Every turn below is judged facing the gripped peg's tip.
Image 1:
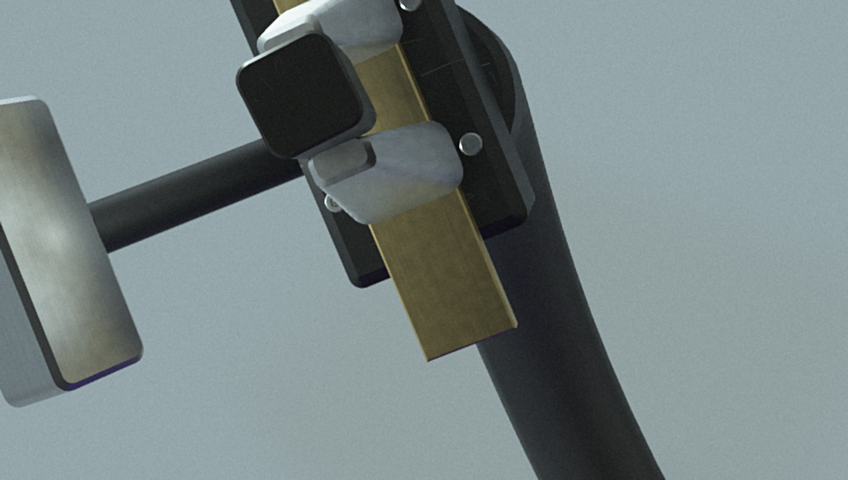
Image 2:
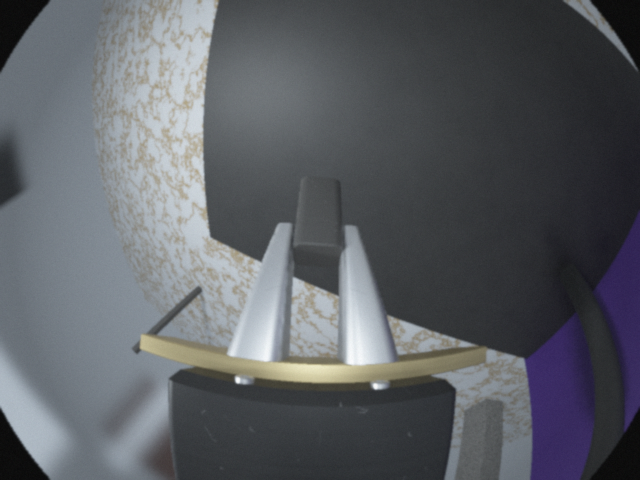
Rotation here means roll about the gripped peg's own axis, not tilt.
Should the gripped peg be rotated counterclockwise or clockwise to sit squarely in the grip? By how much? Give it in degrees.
4° clockwise
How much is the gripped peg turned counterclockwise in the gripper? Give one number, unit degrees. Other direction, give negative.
+4
